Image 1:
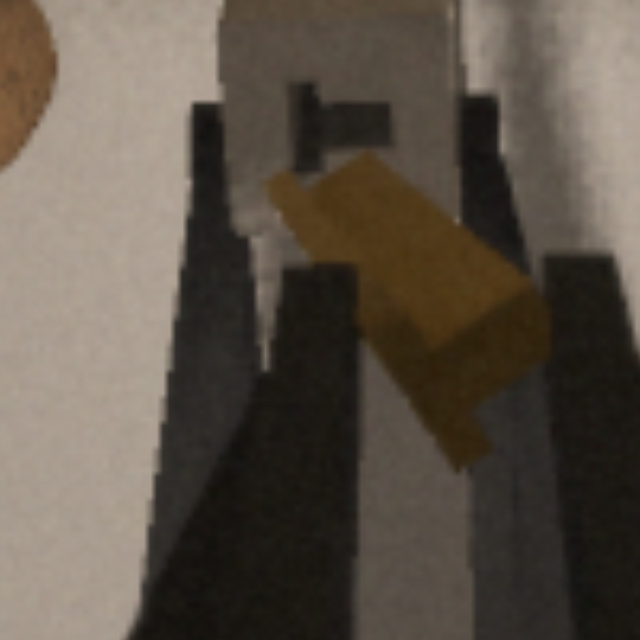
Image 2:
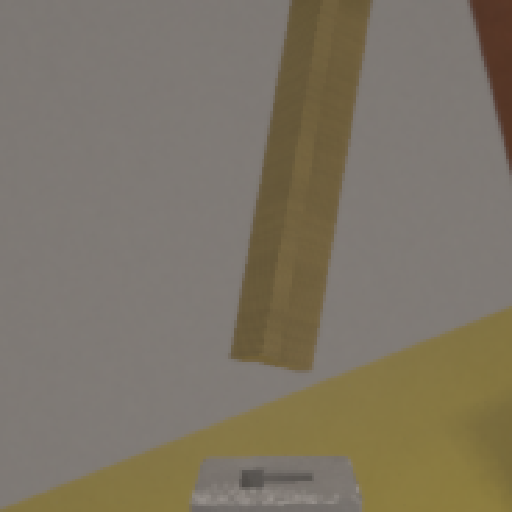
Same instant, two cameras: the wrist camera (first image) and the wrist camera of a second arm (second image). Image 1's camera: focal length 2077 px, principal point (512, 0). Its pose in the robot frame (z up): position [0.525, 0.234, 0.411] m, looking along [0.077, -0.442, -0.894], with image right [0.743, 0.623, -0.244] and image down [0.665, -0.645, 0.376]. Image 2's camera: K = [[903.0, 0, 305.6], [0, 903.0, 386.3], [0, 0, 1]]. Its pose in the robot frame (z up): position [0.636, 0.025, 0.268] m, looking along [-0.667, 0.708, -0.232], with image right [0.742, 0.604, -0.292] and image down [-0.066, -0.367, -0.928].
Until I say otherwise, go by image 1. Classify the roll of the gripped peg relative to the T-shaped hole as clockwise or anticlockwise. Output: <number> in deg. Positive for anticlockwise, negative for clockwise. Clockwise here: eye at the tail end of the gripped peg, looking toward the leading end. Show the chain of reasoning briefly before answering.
Across its leading end, its midline runs from (288, 229) to (379, 169)
Matched to the T-shaped hole, that would run from (280, 204) to (387, 194)
So it's rolled about 28° anticlockwise
Answer: 28
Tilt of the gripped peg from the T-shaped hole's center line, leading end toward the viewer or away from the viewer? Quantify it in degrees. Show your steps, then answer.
Leading end at (334, 199)
50 mm back along its center line: (418, 290)
If it were straight, that would be at (311, 483)
The difference has a component of 179.9 px toward the viewer
At about 11.73 px/mm, that's 179.9 / 11.73 = 15.3 mm
Its tail end leans asin(15.3 / 50) = 18° that way, so its leading end points away from the viewer
Answer: 18° away
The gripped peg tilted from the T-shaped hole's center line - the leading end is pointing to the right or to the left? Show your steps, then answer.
Leading end at (334, 199)
50 mm back along its center line: (418, 290)
If it were straight, that would be at (311, 483)
The difference has a component of 90.6 px to the right
At about 13.36 px/mm, that's 90.6 / 13.36 = 6.8 mm
Its tail end leans asin(6.8 / 50) = 8° that way, so its leading end points to the left
Answer: left
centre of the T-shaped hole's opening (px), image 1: (340, 127)
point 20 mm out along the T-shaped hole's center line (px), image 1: (333, 208)
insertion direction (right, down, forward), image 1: [-0.05, -0.34, 0.94]
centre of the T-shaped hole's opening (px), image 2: (276, 476)
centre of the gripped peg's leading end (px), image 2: (275, 364)
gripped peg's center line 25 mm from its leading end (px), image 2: (301, 207)
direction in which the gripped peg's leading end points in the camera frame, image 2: [-0.16, 0.98, -0.11]
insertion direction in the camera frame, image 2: [0.00, 0.98, 0.19]
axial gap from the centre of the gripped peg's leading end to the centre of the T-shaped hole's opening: 17.9 mm
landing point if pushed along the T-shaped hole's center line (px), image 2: (276, 476)
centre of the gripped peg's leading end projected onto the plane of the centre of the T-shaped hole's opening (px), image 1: (340, 127)
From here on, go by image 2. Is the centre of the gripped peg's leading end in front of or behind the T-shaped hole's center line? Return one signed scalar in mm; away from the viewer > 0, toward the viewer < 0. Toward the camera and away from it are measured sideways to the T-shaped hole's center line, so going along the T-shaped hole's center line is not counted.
0.0
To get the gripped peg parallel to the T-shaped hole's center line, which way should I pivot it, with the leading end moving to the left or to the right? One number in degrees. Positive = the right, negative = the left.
10
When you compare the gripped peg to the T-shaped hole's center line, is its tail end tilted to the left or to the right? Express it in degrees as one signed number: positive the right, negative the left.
10
